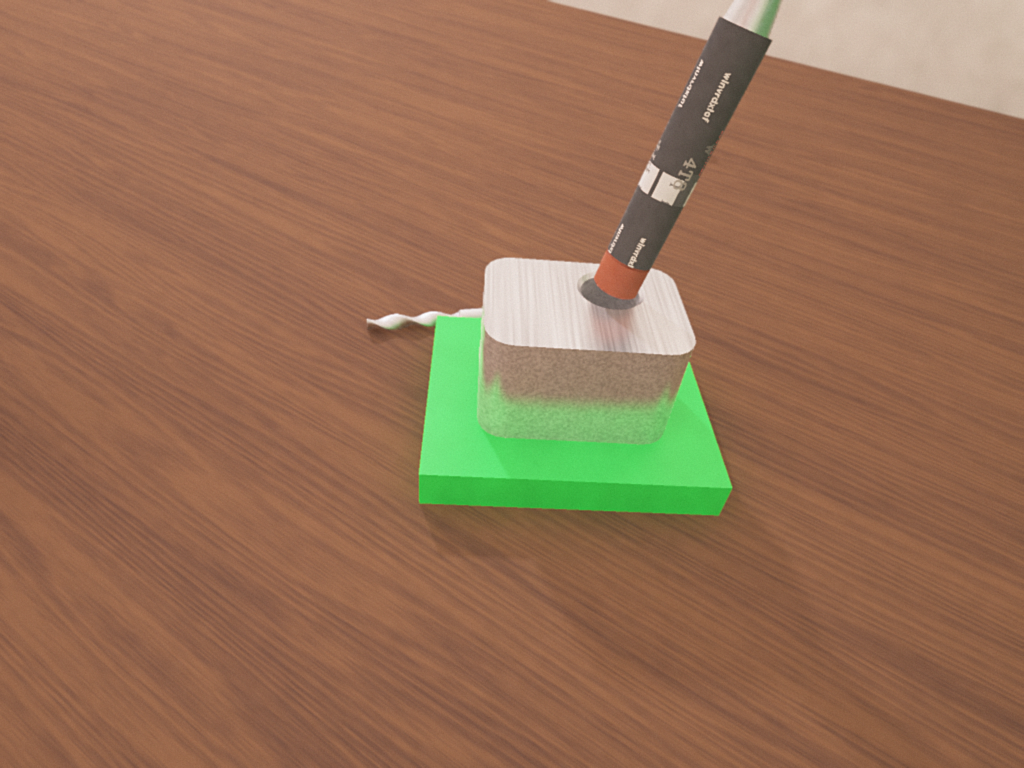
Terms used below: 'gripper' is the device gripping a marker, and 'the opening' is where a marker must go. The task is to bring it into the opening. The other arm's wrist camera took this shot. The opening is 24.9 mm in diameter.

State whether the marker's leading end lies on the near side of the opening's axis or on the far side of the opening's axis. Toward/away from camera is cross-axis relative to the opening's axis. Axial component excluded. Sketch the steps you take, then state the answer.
Bottom at (614, 287), opening at (610, 289)
Gap along the axis ≈ 4.0 mm
Pushed straight in, it lands at (612, 296)
Its miss has a component of 6.1 px to the near side
Scale that way ≈ 1.32 px/mm
Offset = 6.1 / 1.32 = 4.6 mm
=> Near side
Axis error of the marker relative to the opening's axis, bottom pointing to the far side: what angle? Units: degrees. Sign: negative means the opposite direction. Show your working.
If it were straight, the marker would be seen about 58° from end-on
It's seen about 68° from end-on
Its tail end leans 68 - 58 = 10° to the far side, so its bottom points to the near side
=> -10
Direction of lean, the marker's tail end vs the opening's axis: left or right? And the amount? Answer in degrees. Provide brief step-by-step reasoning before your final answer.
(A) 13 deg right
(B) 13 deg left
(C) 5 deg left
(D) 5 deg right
Bottom at (614, 287)
50 mm back along its center line: (673, 171)
If it were straight, that would be at (641, 168)
The difference has a component of 31.8 px right
At about 2.83 px/mm, that's 31.8 / 2.83 = 11.2 mm
Its tail end leans asin(11.2 / 50) = 13° that way, so its bottom points left
=> A
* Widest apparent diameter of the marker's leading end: 41 px
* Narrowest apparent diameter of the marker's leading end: 16 px
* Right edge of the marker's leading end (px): (633, 296)
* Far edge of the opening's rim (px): (614, 274)
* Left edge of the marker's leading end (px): (595, 279)
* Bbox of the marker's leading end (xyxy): [595, 276, 633, 299]
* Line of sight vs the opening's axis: 58 deg
